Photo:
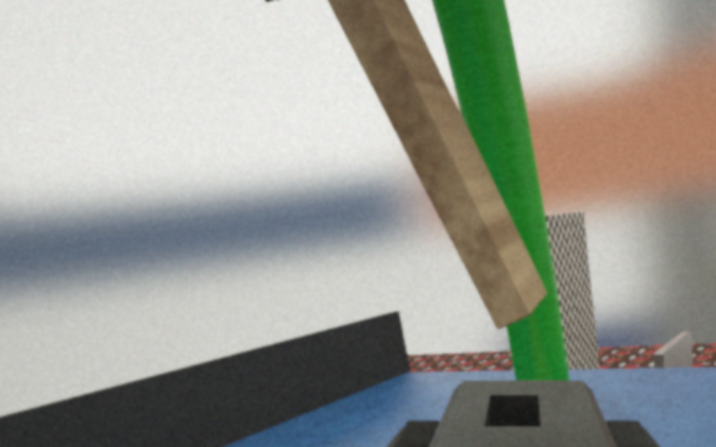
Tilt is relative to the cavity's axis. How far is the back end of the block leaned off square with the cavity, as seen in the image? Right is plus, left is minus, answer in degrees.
-27°
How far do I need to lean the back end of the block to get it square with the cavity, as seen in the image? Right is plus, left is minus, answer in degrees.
27°
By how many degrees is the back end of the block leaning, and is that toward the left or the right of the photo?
27°, toward the left.
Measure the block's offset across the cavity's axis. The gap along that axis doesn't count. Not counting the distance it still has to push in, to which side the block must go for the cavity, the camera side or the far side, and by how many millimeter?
To the camera side, 5.4 mm.
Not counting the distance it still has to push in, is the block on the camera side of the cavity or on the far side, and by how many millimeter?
On the far side, 5.4 mm.
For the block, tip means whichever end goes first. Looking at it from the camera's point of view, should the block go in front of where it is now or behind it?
front
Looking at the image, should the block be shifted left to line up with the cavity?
Yes
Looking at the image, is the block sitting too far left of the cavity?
No
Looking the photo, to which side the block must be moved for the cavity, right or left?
Left
